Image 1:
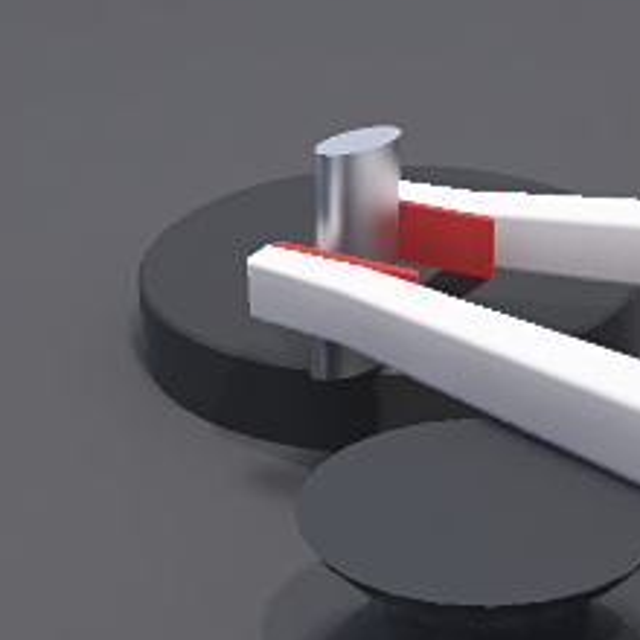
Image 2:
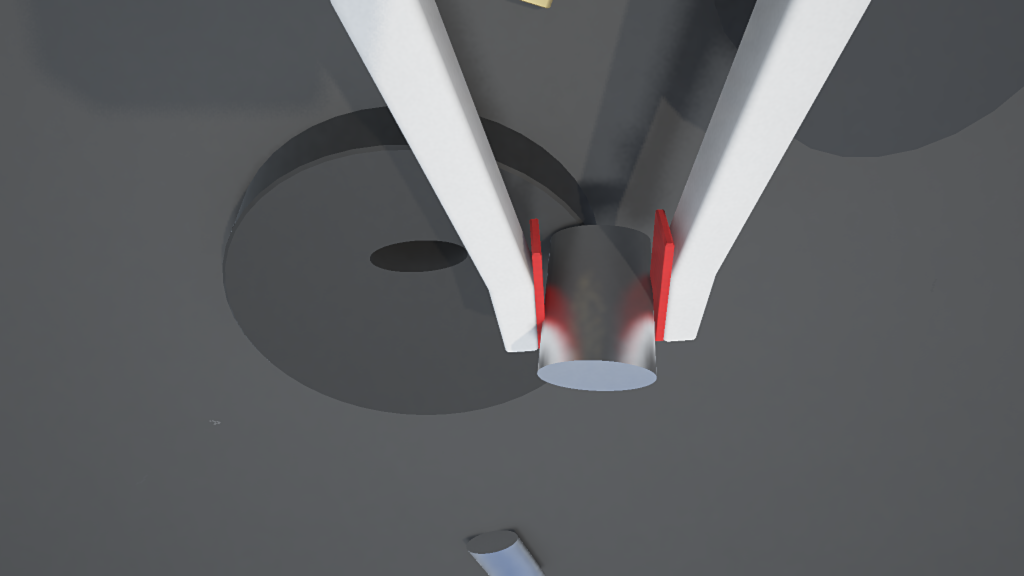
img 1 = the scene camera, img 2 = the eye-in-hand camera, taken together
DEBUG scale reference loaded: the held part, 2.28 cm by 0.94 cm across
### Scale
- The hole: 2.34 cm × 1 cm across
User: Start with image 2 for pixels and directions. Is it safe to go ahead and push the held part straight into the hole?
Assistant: Not yet. Swing the held part's rear end 8° right, pivoting on its tip. Move the held part 42.3 mm left and 5.1 mm away from the camera. Then slide it straight in.
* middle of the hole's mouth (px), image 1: [458, 279]
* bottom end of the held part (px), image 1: [352, 361]
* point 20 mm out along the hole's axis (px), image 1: [456, 179]
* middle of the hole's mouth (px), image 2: [418, 256]
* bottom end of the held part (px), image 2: [600, 240]
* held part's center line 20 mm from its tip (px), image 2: [598, 303]
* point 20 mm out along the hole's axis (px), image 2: [413, 318]
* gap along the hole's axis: 2.6 mm
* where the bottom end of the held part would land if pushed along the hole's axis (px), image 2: [598, 233]
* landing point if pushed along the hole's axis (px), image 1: [352, 374]
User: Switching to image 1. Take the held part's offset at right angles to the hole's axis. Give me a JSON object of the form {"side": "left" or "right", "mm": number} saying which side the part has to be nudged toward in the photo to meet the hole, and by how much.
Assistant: {"side": "right", "mm": 19.2}
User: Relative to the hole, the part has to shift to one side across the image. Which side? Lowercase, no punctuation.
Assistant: right
